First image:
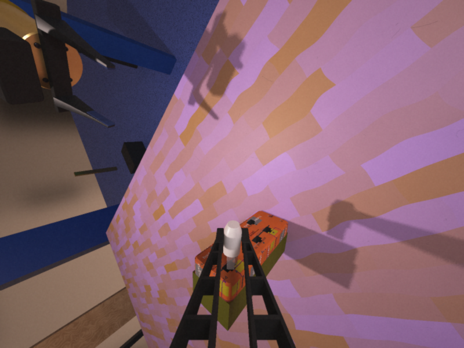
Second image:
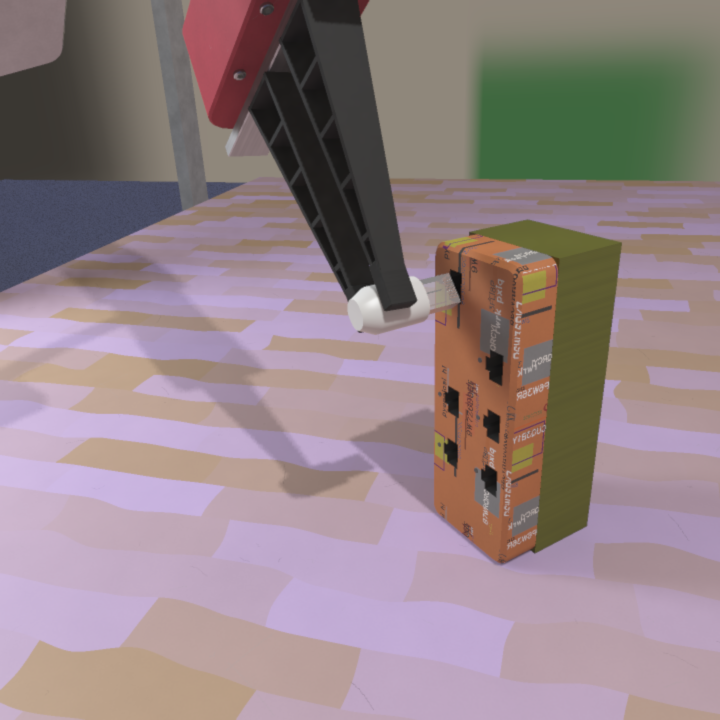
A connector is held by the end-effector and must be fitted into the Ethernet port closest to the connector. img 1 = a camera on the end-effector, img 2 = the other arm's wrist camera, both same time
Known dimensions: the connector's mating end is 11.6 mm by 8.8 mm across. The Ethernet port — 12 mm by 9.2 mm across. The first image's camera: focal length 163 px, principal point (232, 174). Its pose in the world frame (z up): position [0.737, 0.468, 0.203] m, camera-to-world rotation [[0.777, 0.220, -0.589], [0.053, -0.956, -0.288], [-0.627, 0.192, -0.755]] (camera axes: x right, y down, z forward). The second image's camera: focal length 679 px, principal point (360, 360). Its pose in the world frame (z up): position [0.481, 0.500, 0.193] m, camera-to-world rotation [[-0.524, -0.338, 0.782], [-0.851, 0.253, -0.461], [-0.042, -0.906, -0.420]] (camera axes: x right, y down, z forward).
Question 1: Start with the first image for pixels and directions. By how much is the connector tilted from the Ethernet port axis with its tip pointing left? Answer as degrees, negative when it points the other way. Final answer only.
1
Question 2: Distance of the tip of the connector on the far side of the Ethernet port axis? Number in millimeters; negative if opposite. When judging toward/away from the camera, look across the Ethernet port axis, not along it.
0.7
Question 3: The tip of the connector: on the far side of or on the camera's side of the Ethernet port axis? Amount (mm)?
0.7 mm to the far side
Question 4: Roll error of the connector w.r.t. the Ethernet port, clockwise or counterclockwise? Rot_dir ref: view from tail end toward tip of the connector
counterclockwise
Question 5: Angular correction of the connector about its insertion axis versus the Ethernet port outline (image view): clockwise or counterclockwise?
clockwise
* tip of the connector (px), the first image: (230, 264)
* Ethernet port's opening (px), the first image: (228, 266)
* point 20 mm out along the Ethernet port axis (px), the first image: (230, 247)
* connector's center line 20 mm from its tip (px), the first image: (231, 245)
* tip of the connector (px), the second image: (450, 290)
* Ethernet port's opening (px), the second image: (455, 286)
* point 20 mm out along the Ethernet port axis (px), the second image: (411, 298)
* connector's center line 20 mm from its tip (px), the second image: (406, 302)
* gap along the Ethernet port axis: 1.7 mm
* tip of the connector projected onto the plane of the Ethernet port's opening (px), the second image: (454, 289)
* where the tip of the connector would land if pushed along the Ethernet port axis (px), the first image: (230, 265)
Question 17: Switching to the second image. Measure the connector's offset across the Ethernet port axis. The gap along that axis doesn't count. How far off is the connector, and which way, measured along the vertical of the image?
1.0 mm toward the bottom
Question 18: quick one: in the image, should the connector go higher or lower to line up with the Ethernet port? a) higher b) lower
a
